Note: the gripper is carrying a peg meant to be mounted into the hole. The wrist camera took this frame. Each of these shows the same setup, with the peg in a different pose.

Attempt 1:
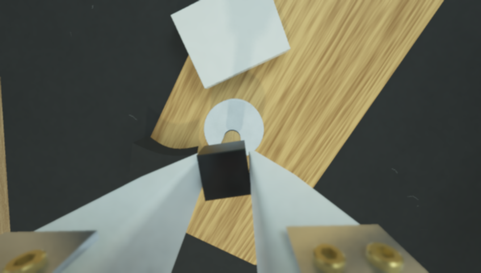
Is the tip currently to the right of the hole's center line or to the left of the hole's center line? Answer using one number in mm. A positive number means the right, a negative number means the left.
1
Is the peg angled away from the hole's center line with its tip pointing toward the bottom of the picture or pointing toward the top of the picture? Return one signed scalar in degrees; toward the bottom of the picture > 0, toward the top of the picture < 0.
3
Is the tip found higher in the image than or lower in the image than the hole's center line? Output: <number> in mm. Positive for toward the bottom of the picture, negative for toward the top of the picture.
-2
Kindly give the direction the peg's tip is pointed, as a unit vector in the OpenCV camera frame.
[-0.02, -0.18, 0.98]
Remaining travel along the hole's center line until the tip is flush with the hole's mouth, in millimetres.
Can't tell exactly from nearly end-on: about 0 to 23 mm. A side view would settle it.

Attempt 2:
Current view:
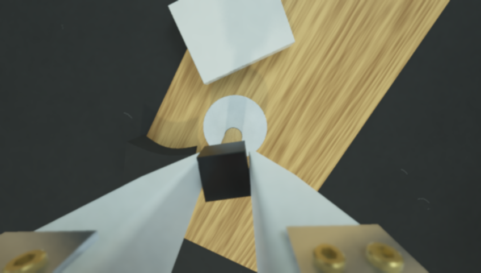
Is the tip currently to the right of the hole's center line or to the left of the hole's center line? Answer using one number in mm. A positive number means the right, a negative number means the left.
0
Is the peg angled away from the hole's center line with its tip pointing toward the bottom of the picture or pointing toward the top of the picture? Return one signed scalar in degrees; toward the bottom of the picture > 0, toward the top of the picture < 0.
0
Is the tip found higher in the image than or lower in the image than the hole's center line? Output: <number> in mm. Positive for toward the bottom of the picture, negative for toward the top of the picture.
0
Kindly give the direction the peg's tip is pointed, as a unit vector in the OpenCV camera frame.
[0.00, -0.21, 0.98]
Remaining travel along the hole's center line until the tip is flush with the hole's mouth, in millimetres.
Can't tell exactly from nearly end-on: about 0 to 10 mm. A side view would settle it.
